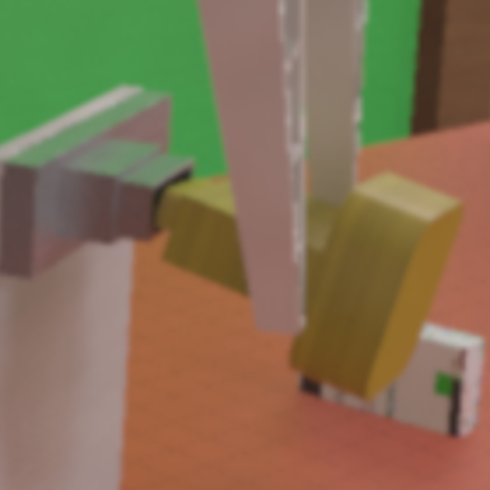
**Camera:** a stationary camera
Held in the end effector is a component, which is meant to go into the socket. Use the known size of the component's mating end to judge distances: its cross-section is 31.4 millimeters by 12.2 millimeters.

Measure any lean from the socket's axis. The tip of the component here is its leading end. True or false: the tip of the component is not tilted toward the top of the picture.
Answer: False

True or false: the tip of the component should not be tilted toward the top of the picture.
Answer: True

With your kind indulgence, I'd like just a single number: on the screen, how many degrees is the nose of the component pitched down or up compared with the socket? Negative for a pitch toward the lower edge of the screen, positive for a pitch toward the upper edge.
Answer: +13°
